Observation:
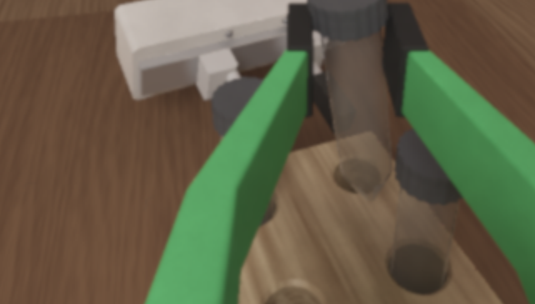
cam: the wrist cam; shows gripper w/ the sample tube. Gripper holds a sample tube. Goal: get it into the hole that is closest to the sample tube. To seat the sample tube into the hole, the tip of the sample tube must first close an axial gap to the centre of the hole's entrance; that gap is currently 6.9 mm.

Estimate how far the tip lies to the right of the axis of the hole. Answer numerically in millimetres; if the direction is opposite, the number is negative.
5.5
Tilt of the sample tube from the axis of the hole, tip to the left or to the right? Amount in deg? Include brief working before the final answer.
Tip at (369, 196)
50 mm back along its center line: (358, 97)
If it were straight, that would be at (379, 87)
The difference has a component of 20.3 px to the left
At about 3.08 px/mm, that's 20.3 / 3.08 = 6.6 mm
Its top leans asin(6.6 / 50) = 8° that way, so its tip points to the right
=> right, 8°
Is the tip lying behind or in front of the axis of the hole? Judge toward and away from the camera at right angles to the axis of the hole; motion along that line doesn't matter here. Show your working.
Tip at (369, 196), hole at (357, 173)
Gap along the axis ≈ 6.9 mm
Pushed straight in, it lands at (368, 209)
Its miss has a component of 35.0 px toward the viewer
Scale that way ≈ 1.92 px/mm
Offset = 35.0 / 1.92 = 18.2 mm
=> in front
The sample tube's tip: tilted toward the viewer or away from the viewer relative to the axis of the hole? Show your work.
Tip at (369, 196)
50 mm back along its center line: (358, 97)
If it were straight, that would be at (379, 87)
The difference has a component of 10.4 px toward the viewer
At about 1.83 px/mm, that's 10.4 / 1.83 = 5.7 mm
Its top leans asin(5.7 / 50) = 7° that way, so its tip points away from the viewer
=> away
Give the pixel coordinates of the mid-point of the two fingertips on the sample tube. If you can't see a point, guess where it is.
(347, 34)
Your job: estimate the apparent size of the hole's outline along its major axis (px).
48 px
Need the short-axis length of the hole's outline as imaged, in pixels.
35 px
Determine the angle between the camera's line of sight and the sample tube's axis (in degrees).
38°
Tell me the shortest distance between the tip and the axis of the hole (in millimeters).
19.0 mm
